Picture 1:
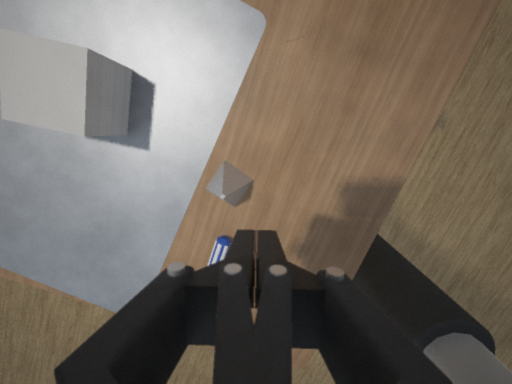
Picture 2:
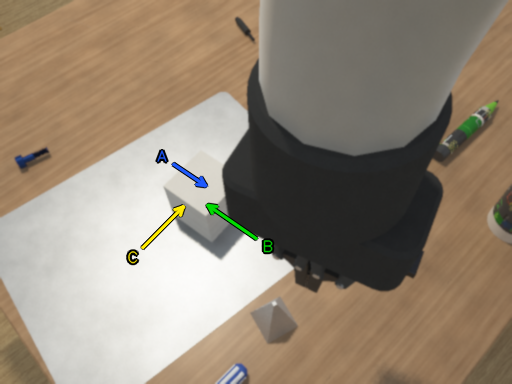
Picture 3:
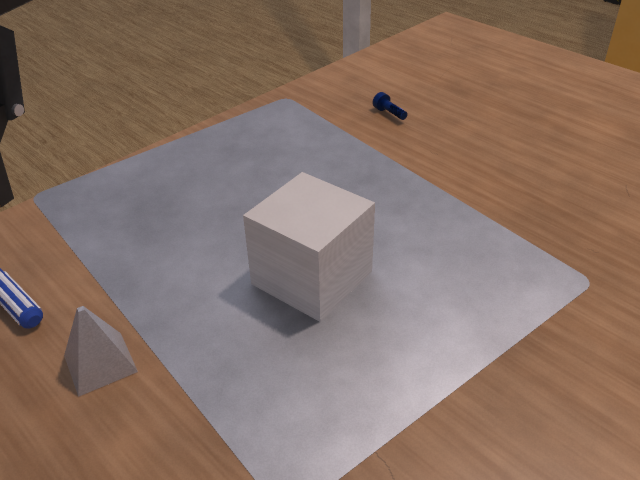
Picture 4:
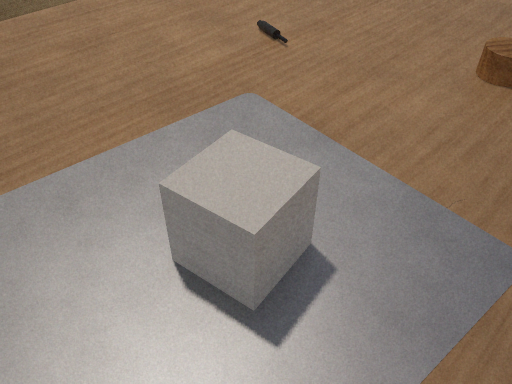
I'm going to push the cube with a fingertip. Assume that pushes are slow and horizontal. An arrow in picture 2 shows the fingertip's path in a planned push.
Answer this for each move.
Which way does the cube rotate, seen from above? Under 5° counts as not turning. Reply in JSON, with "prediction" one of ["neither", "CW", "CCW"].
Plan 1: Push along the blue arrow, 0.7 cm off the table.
{"prediction": "CW"}
